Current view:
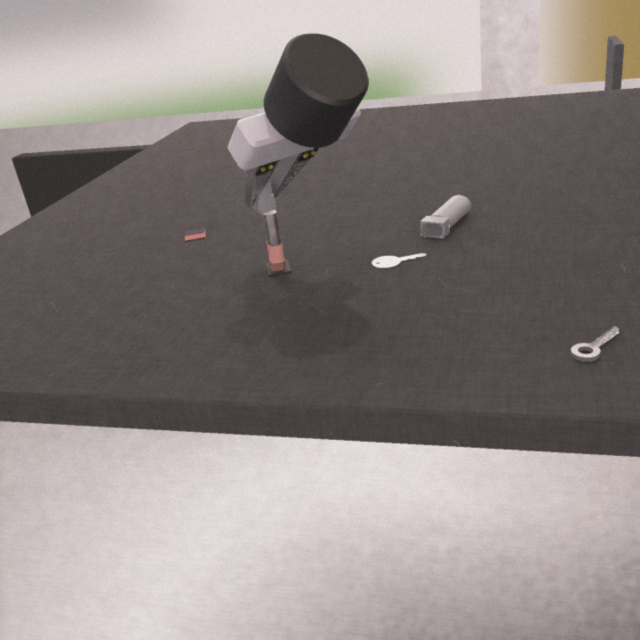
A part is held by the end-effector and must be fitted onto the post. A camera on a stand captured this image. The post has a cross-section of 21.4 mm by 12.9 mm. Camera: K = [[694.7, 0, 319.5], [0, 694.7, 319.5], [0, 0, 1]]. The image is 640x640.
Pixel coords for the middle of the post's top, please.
(268, 211)

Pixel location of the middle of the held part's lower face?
(263, 207)

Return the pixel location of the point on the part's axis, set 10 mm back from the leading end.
(261, 197)

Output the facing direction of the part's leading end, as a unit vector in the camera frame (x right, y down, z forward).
[0.13, 0.83, 0.55]

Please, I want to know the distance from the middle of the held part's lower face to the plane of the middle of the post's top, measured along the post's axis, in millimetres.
5 mm

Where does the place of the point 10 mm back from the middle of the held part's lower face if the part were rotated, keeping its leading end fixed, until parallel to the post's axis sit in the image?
(261, 197)

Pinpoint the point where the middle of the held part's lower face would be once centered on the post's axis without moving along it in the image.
(268, 206)

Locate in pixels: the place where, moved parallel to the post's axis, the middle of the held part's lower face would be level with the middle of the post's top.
(264, 212)

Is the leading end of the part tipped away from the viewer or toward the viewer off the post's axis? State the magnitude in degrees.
Away, 5°

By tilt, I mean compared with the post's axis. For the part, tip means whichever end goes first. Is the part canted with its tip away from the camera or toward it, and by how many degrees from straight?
Tip away from the camera, 5°

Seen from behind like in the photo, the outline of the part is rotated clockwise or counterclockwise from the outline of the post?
counterclockwise

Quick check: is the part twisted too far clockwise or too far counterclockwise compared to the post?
counterclockwise

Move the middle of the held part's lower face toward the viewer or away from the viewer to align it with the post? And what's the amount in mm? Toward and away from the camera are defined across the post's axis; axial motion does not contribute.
Unclear from this view: somewhere between 0 mm and 14 mm away. I'd look again from closer, or from another side.

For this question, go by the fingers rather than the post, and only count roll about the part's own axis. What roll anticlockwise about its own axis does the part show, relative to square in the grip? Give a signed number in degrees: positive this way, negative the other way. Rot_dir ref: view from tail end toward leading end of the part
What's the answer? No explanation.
-13
